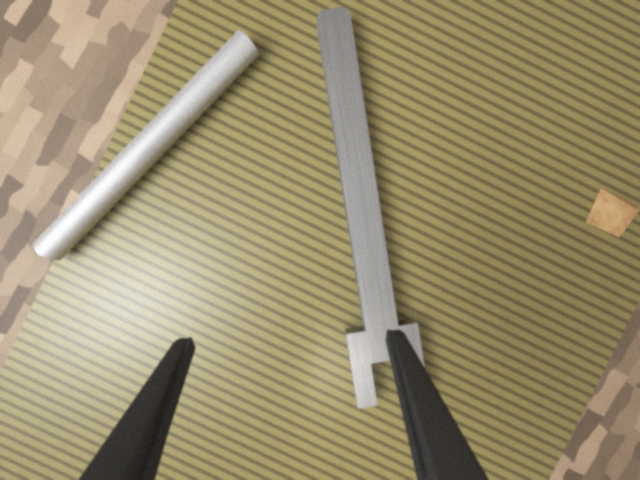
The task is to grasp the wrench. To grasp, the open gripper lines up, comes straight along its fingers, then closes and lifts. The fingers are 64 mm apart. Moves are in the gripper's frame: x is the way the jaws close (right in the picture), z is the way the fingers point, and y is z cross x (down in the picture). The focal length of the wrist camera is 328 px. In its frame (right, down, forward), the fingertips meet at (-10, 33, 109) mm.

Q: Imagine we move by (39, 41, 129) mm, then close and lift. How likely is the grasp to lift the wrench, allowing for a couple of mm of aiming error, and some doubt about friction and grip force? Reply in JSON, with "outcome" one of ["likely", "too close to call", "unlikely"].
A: {"outcome": "too close to call"}

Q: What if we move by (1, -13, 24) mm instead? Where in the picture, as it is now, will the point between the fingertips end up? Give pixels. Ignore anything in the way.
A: (292, 261)

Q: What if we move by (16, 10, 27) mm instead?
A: (333, 299)

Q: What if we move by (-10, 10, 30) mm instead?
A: (272, 295)

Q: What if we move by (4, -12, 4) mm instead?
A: (301, 304)
